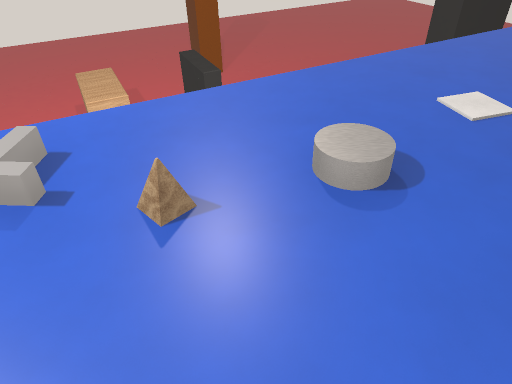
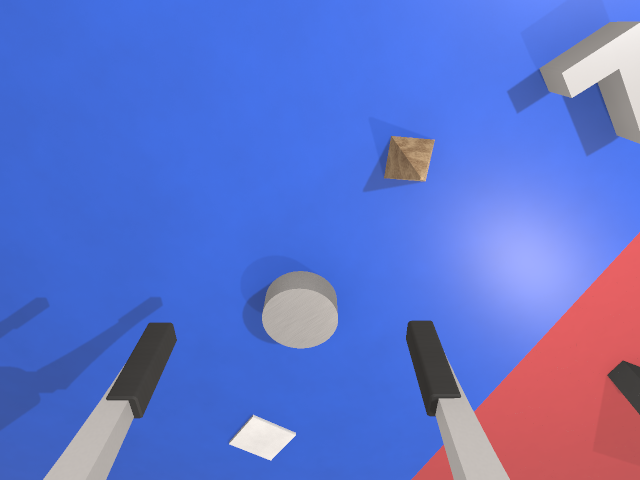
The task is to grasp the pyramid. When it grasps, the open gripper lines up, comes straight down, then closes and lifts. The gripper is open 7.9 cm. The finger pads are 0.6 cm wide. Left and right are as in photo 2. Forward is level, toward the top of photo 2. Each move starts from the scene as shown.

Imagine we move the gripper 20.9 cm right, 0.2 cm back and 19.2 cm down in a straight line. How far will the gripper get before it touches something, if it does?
All the way

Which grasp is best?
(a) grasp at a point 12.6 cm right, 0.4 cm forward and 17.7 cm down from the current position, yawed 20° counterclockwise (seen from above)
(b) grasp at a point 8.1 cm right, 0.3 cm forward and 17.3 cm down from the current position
(b)

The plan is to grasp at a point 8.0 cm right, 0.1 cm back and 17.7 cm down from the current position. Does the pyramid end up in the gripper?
Yes

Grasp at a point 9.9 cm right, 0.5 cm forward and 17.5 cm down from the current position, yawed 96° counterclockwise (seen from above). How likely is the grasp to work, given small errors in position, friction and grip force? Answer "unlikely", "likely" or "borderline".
unlikely

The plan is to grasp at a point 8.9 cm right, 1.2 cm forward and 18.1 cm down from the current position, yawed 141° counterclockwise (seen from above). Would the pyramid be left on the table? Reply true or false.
true
